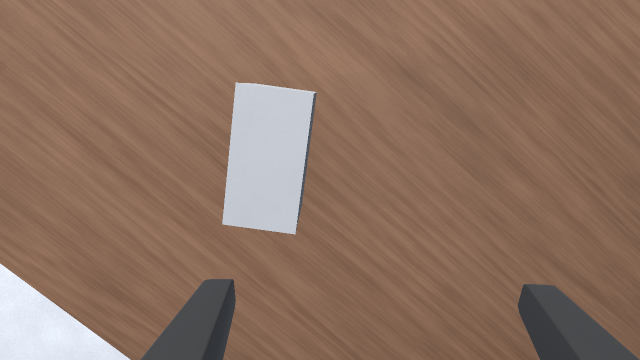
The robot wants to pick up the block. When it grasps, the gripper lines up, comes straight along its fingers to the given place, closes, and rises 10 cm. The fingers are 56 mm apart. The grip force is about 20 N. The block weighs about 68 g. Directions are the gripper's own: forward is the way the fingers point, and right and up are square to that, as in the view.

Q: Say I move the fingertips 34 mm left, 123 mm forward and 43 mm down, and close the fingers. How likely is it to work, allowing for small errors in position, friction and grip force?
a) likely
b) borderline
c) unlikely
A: a

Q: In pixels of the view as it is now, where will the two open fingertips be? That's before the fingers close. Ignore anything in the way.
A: [220, 188] and [334, 189]
